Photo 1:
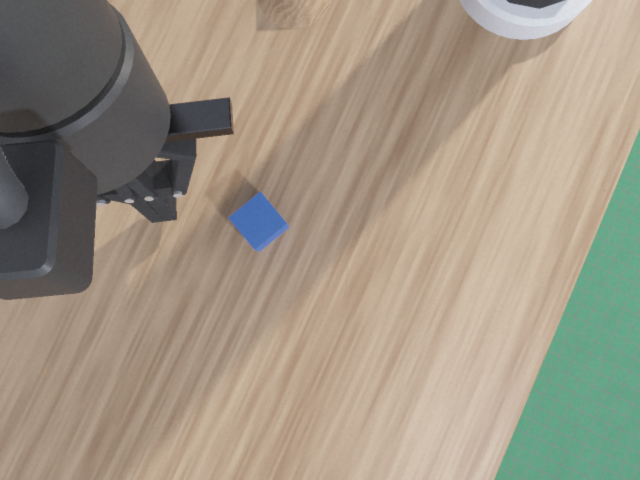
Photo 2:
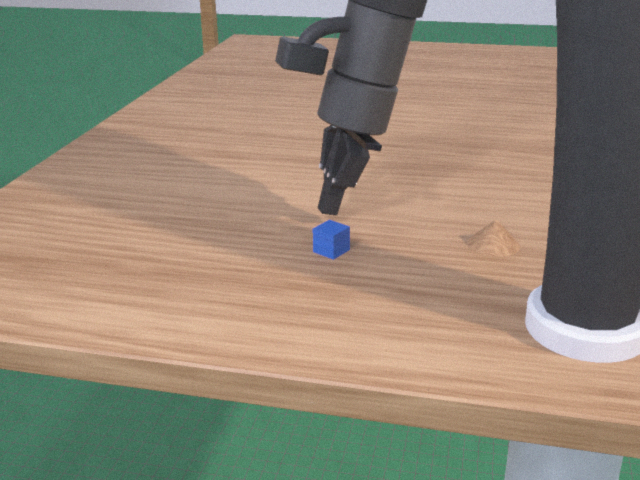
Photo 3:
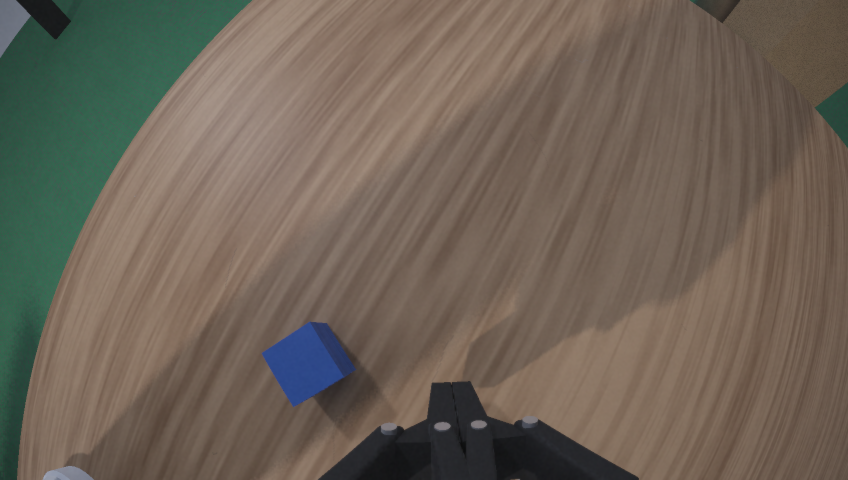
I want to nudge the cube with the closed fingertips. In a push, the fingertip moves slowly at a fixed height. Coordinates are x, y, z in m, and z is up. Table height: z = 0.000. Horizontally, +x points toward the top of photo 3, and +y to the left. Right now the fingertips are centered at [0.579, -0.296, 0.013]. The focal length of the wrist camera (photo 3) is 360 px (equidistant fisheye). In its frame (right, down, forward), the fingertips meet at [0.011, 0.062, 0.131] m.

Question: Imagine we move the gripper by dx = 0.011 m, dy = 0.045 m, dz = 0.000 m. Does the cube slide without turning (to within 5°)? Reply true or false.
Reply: true
